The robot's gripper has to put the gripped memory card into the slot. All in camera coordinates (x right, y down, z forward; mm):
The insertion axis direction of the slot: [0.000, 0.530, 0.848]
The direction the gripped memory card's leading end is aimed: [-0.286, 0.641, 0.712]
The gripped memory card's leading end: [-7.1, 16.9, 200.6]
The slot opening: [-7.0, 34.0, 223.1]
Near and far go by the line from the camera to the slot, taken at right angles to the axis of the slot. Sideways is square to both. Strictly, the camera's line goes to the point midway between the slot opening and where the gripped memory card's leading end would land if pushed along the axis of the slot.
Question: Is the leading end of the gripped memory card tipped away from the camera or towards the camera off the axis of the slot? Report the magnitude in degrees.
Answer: towards, 8.7°

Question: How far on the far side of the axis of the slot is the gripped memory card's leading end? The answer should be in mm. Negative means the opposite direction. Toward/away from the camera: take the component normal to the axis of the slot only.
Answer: 3

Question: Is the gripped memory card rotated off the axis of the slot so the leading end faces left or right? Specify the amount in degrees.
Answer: left, 17.4°
